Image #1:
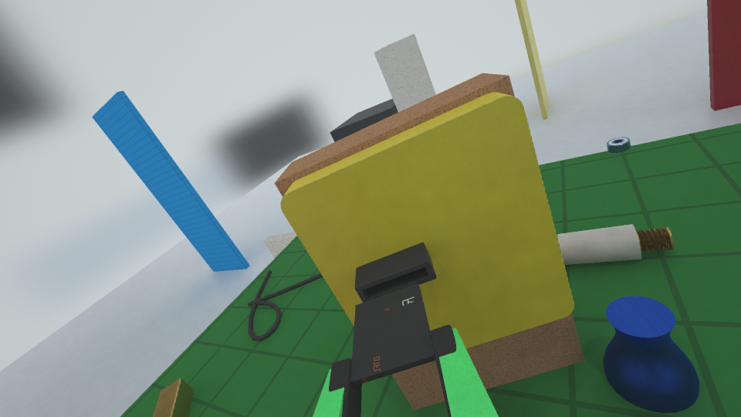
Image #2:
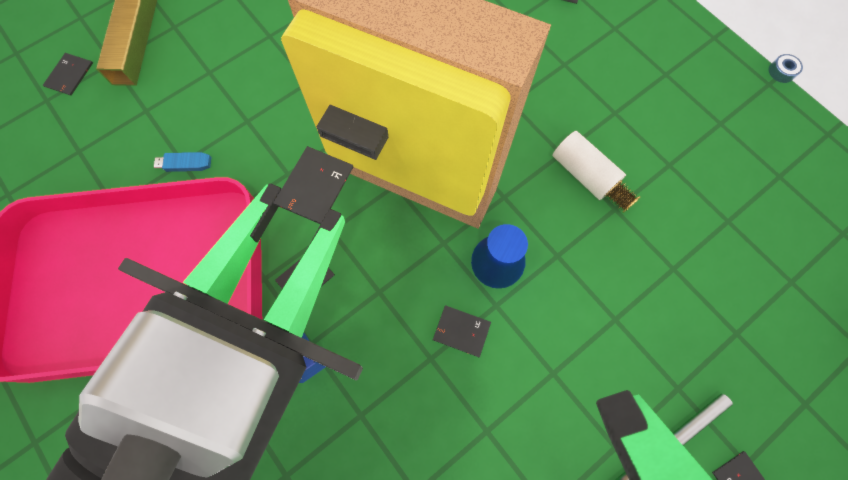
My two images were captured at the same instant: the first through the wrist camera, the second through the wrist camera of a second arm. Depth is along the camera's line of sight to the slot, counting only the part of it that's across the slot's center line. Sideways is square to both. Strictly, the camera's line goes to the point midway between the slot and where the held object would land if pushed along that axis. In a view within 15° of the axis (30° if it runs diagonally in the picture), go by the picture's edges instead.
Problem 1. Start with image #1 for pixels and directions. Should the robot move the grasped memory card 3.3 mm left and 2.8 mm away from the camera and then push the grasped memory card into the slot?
Not yet. That move goes the wrong way. Swing the grasped memory card's tail end 2.1° away from the camera, pivoting on its leading end. Shift the grasped memory card 3.3 mm right and 2.8 mm away from the camera. Then guide it straight in.
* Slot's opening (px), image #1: (395, 283)
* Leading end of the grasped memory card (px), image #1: (387, 296)
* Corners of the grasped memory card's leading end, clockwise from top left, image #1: (355, 304), (417, 282), (419, 287), (357, 309)
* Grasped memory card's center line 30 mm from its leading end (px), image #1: (392, 365)
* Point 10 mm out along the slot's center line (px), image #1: (396, 300)
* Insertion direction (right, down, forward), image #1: [0.01, -0.41, 0.91]
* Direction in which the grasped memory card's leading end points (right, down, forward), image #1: [0.00, -0.37, 0.93]
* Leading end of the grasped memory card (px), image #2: (330, 156)
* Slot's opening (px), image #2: (346, 143)
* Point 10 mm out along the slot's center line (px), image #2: (336, 161)
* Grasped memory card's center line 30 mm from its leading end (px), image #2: (299, 210)
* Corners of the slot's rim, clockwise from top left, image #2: (321, 131), (370, 152), (371, 156), (322, 136)
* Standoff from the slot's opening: 10.4 mm
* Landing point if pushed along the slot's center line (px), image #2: (340, 138)
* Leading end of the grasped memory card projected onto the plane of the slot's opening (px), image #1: (386, 278)
